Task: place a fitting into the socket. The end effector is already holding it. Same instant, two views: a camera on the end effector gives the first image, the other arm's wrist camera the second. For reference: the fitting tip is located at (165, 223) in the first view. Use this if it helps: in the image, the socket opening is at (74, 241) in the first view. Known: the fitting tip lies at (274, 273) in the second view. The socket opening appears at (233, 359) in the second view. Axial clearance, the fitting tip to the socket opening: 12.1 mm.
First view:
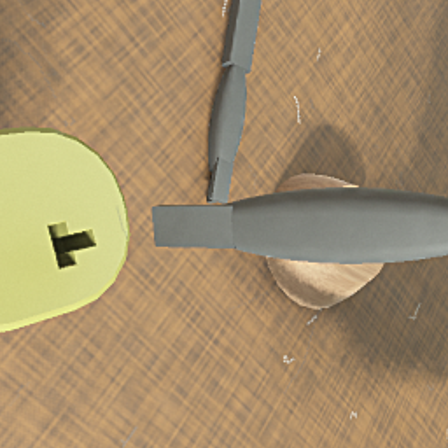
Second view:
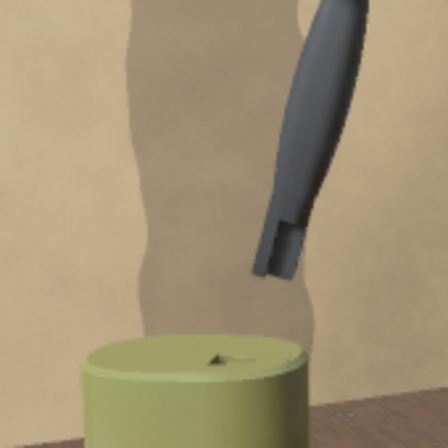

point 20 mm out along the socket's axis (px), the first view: (159, 221)
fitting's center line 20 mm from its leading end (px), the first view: (303, 224)
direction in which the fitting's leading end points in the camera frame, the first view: [-0.94, 0.00, 0.34]
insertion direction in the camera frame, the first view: [-0.76, 0.15, 0.63]
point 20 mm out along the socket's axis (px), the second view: (229, 214)
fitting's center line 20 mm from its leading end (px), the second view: (310, 136)
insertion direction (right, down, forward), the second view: [0.00, 0.98, 0.19]
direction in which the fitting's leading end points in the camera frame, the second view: [-0.29, 0.87, 0.40]
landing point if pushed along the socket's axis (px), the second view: (276, 361)
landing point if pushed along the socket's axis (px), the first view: (115, 235)

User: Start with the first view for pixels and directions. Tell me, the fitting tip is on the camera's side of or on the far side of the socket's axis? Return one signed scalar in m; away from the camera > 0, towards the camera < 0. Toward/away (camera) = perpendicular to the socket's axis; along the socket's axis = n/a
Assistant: 0.006

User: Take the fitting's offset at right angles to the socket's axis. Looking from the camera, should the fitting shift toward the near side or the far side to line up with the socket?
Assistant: Near side

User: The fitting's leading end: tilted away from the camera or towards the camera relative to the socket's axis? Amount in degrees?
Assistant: 18° towards

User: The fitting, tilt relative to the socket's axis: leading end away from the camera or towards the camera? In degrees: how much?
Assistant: 18° towards

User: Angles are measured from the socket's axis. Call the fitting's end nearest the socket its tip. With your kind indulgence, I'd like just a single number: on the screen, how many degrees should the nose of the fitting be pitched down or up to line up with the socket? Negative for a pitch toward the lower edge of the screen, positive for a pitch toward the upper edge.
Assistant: -12°

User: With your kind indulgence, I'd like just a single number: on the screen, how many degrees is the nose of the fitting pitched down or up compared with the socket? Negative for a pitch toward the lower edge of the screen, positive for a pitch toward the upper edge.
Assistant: +12°

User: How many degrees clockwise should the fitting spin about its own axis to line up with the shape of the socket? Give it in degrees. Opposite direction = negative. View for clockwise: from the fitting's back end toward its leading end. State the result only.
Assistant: -1

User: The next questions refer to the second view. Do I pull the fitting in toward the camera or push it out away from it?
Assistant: Push it out away from the camera, 2 mm.

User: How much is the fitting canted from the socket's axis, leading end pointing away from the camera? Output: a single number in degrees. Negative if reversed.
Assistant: 16
